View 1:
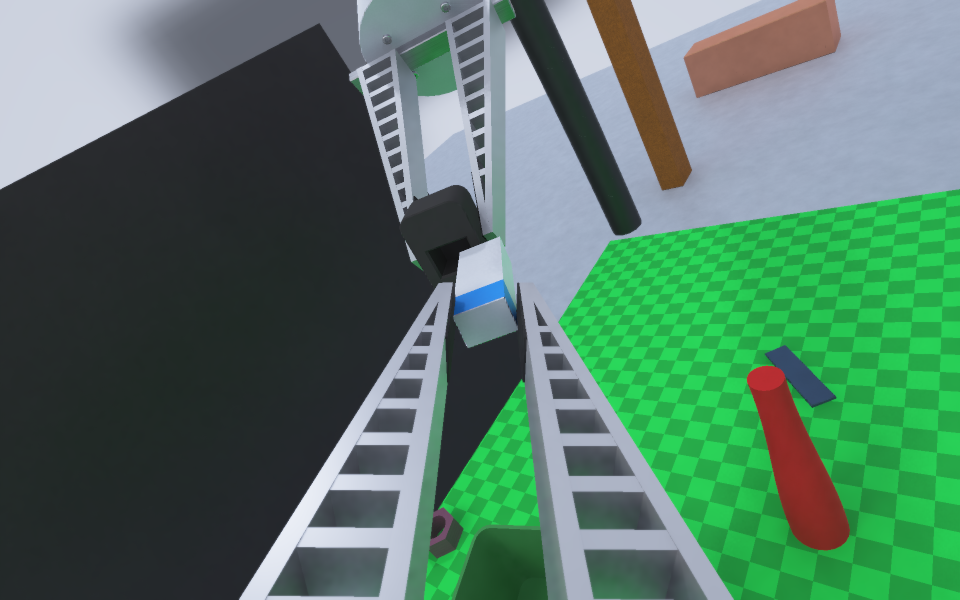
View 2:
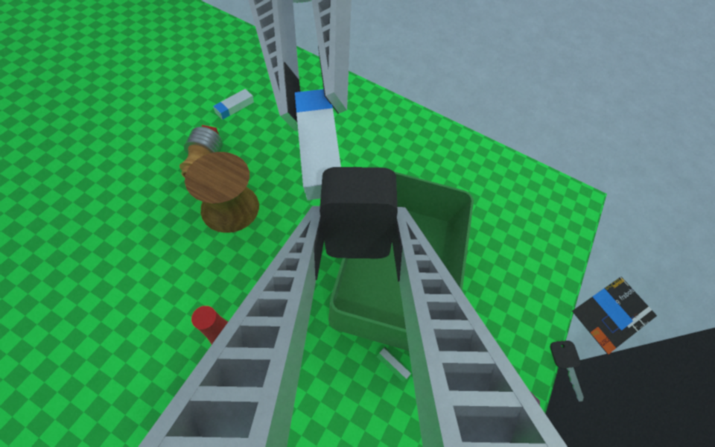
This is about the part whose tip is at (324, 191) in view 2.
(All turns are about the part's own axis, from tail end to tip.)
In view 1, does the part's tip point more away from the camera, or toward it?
away
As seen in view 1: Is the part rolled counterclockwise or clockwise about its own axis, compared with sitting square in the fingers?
counterclockwise
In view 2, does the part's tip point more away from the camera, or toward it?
toward
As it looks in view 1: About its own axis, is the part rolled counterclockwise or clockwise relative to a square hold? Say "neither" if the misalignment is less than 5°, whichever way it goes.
counterclockwise
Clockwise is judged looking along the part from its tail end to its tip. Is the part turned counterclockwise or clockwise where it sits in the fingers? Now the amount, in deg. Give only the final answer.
counterclockwise, 23°
